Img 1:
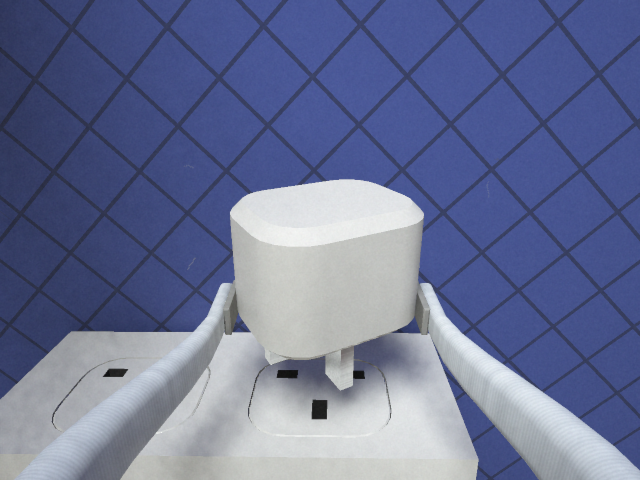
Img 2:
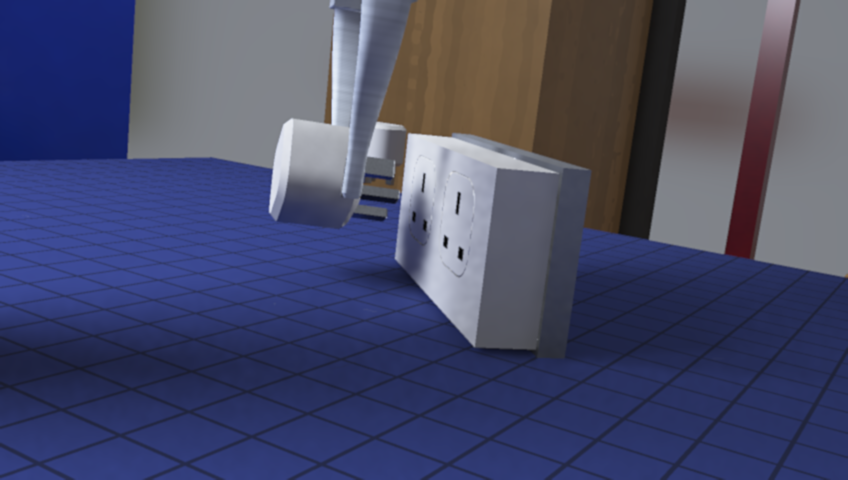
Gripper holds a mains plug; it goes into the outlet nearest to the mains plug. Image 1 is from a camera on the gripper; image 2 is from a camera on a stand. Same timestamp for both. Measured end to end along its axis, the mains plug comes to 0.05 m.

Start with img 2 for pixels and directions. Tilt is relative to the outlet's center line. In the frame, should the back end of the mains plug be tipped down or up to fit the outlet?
down

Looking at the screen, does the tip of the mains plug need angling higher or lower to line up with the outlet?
Higher

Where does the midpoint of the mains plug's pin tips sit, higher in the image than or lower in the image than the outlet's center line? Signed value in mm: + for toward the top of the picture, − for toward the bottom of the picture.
5

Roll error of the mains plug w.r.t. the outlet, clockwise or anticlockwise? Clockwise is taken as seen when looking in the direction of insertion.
anticlockwise

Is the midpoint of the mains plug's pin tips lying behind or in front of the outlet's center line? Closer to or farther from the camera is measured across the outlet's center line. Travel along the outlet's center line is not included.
behind

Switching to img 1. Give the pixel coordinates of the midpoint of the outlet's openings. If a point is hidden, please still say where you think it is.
(320, 392)

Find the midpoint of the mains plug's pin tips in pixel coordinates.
(325, 365)

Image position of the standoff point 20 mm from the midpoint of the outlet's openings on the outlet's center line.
(319, 336)

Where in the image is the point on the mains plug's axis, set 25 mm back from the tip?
(326, 290)

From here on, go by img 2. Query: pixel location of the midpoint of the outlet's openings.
(421, 199)

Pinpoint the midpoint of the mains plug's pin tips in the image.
(392, 186)

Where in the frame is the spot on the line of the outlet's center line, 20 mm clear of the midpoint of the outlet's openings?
(376, 196)

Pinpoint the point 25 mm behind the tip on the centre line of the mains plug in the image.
(336, 178)

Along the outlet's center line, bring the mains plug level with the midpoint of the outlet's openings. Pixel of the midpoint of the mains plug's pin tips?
(421, 188)

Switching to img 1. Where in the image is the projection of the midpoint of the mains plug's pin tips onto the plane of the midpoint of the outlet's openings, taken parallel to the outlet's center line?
(325, 402)

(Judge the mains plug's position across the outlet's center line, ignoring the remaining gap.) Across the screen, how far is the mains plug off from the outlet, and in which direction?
2 mm to the right

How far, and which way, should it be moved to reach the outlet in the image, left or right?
2 mm left
